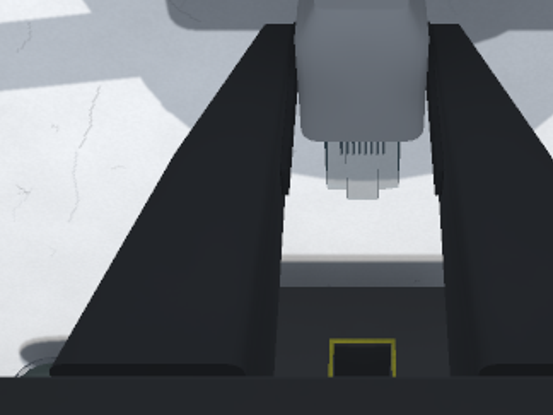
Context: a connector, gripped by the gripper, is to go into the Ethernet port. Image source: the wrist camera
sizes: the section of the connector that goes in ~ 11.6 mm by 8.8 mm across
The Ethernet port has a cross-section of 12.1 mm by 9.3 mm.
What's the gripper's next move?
It's lined up and straight, so guide it straight in.
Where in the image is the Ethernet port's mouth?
(362, 359)
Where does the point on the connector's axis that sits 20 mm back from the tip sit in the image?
(362, 88)
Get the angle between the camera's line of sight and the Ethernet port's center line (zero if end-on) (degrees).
27
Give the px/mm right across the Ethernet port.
4.8
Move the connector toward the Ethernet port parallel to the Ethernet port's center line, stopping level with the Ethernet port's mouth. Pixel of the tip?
(362, 358)
